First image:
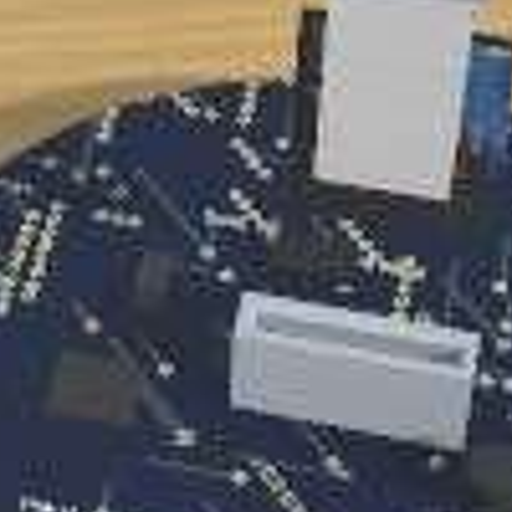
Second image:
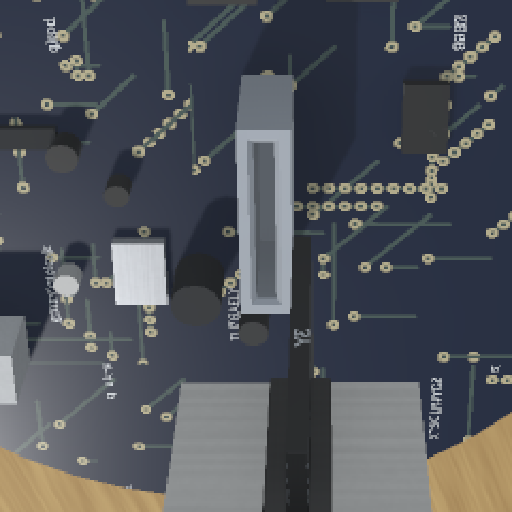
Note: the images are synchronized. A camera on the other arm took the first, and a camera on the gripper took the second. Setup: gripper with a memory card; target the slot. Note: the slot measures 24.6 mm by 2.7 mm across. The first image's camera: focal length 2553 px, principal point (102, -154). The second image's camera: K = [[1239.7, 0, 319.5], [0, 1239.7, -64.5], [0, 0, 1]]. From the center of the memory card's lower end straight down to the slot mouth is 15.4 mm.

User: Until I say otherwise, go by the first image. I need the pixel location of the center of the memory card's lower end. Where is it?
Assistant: (388, 220)

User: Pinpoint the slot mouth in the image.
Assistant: (356, 334)

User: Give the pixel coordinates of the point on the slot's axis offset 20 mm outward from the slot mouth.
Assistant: (368, 225)

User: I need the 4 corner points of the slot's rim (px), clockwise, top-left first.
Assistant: (258, 307), (460, 345), (457, 362), (253, 324)

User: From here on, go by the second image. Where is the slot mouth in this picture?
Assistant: (265, 225)

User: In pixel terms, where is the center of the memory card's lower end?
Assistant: (304, 318)

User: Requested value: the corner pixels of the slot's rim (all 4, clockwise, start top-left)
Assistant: (252, 144), (274, 144), (276, 301), (256, 301)

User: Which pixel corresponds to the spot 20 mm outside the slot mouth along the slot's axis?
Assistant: (257, 332)

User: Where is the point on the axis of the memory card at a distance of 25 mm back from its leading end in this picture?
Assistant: (300, 488)

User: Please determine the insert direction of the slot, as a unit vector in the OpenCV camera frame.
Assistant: [0.00, -0.40, 0.92]

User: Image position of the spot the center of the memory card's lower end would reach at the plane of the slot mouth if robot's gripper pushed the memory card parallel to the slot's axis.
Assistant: (305, 237)

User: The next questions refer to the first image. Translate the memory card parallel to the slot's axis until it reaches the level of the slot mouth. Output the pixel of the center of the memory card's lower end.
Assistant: (378, 303)

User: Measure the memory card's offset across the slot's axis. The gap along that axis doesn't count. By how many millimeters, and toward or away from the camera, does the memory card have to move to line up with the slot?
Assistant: 5 mm toward the camera.

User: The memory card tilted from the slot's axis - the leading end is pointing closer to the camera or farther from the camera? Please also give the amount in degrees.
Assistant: 0 degrees

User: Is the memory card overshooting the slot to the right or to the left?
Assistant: right

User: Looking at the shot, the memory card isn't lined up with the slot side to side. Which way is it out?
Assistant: Right

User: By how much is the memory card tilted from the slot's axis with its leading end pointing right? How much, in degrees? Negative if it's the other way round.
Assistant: 0

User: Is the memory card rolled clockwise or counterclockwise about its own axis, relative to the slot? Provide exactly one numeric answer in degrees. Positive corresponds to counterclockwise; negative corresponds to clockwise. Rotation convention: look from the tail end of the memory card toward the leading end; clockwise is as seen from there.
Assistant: 1
